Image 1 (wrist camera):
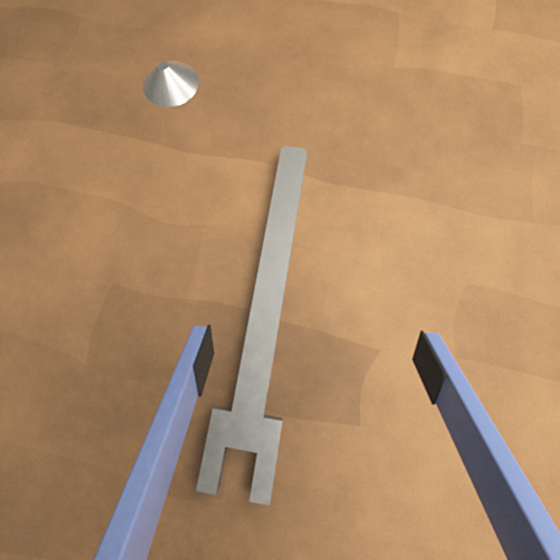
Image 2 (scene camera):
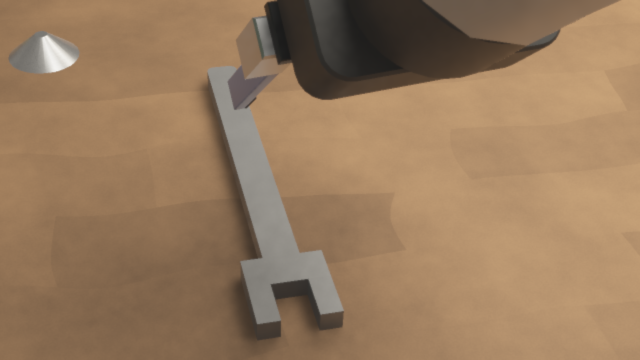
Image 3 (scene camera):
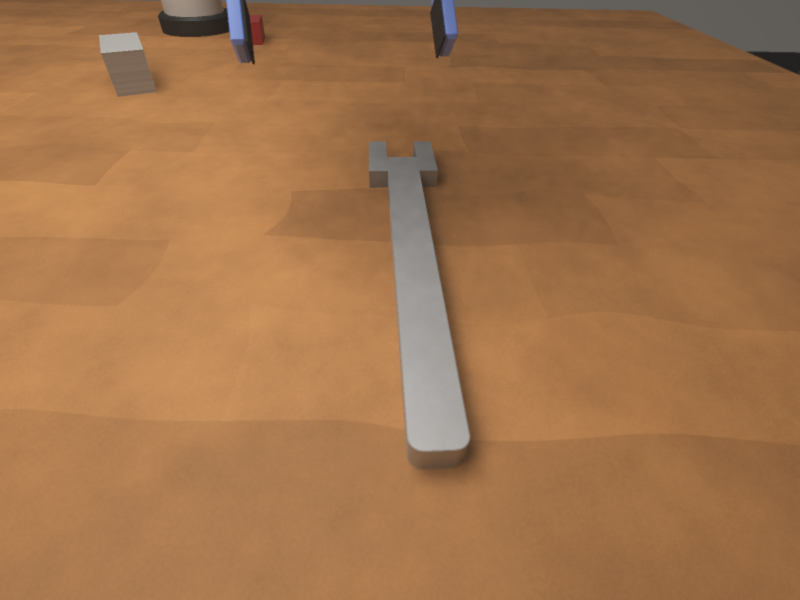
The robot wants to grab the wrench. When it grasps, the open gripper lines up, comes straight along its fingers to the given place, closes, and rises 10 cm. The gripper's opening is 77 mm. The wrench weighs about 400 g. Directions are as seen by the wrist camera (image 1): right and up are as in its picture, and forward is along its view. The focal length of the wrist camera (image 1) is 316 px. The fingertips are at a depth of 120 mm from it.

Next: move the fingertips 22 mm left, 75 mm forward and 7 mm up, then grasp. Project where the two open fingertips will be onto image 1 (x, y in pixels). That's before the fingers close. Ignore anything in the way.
(203, 305) and (327, 309)

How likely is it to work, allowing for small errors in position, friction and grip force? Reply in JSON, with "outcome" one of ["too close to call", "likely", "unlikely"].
{"outcome": "too close to call"}

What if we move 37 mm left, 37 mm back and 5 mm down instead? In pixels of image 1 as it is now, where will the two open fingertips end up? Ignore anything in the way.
(45, 382) and (334, 392)

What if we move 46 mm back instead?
(171, 375) and (502, 386)
